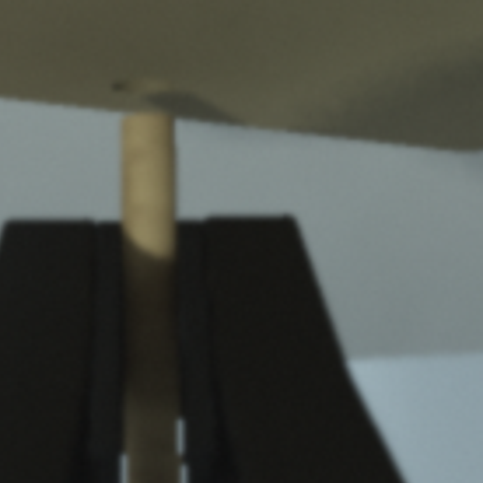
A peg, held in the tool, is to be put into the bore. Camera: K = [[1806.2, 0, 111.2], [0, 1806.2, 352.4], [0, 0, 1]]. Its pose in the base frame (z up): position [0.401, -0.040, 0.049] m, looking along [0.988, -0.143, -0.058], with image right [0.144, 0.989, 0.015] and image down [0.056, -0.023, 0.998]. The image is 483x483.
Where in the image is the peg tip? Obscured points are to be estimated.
[147, 119]
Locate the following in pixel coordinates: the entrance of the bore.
[143, 86]
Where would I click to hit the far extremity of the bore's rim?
[143, 92]
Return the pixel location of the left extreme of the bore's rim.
[111, 86]
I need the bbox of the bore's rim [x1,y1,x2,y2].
[111, 79, 176, 92]
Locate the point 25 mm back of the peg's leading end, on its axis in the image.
[152, 444]
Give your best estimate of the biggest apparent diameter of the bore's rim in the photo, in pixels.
65 px
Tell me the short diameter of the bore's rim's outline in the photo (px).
13 px
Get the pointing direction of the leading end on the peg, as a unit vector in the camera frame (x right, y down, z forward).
[-0.01, -1.00, 0.06]
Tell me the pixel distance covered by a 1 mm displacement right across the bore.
13.0
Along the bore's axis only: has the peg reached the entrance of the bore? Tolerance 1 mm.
No
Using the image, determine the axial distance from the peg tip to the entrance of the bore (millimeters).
3 mm
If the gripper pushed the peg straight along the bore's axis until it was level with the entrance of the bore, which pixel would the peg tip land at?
[147, 85]
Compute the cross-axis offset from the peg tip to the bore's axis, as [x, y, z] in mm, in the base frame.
[0.2, -0.3, 0.0]
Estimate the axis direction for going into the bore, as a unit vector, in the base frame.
[0.00, 0.00, -1.00]
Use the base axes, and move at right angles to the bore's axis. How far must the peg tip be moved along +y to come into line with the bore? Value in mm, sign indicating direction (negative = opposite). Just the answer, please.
0
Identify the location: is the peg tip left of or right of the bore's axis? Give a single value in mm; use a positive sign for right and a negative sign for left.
0
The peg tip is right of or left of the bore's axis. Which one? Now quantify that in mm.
0 mm
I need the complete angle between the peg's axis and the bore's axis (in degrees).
0.0 deg
